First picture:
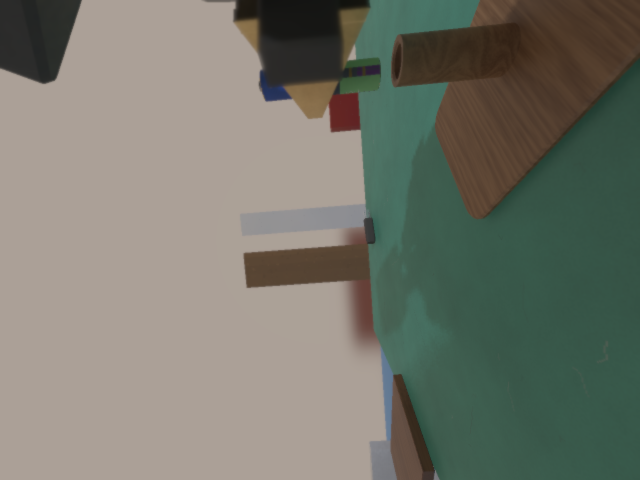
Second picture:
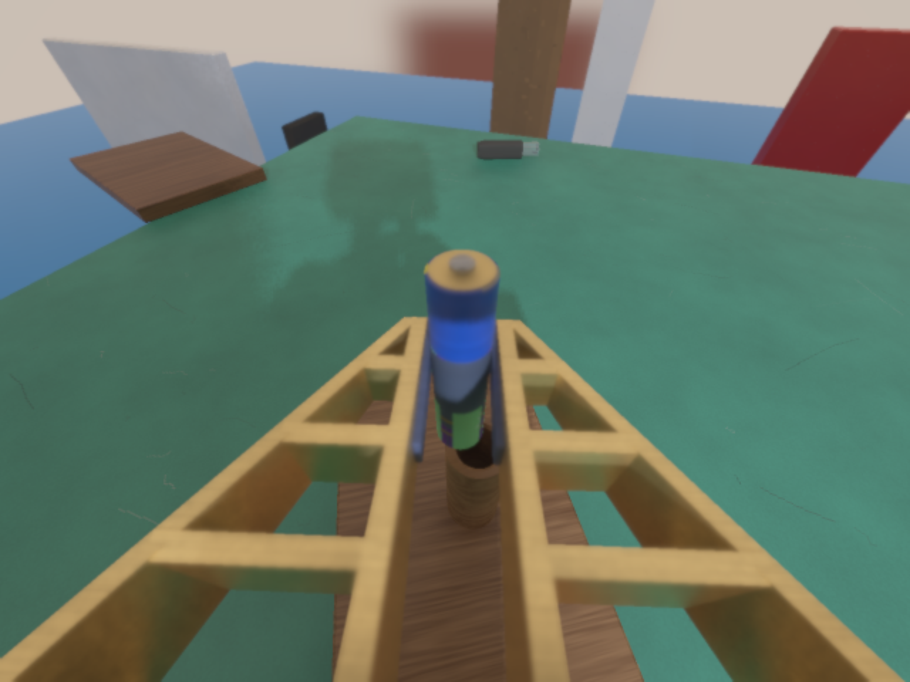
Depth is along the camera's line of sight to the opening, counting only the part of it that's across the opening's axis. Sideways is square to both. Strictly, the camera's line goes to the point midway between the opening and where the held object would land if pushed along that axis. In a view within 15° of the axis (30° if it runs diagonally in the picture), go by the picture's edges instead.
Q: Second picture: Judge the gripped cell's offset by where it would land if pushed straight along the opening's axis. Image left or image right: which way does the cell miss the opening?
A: Image left
